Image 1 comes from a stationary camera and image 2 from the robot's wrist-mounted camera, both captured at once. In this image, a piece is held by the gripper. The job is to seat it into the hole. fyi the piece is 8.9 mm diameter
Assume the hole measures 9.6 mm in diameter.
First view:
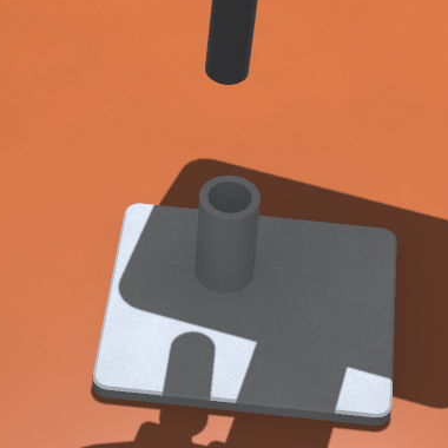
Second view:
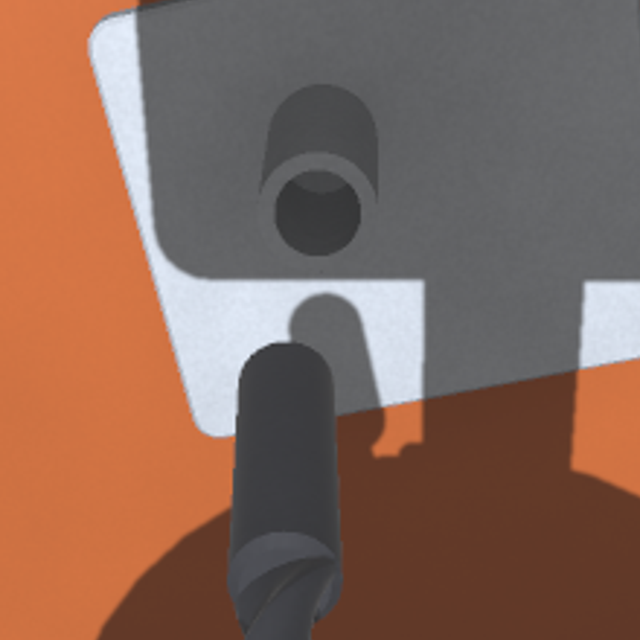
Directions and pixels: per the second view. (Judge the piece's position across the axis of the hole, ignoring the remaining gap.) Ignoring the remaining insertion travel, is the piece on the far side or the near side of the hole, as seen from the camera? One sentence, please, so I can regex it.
It is on the far side.
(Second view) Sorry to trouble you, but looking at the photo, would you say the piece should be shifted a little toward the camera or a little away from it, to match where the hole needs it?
toward
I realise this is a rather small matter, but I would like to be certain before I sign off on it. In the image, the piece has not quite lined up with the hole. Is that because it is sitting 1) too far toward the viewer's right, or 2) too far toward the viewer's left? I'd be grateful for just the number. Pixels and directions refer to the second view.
2
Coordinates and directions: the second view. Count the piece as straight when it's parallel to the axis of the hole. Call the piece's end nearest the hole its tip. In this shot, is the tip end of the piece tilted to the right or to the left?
It's tilted to the left.
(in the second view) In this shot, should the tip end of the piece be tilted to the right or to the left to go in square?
It should be tilted to the right.
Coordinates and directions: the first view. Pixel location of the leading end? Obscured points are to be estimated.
(226, 73)
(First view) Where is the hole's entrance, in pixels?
(229, 197)
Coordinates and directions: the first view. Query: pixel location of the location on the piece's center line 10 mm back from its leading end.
(230, 36)
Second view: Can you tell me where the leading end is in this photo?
(286, 382)
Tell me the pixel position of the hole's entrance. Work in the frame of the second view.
(317, 213)
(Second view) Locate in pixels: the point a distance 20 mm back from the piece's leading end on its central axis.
(285, 488)
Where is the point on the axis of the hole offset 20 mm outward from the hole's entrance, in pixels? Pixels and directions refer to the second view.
(312, 287)
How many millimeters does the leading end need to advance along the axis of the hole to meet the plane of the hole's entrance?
37 mm
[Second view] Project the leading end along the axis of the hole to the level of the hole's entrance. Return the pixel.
(299, 232)
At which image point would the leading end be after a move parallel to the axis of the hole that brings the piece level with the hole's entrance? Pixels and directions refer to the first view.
(217, 201)
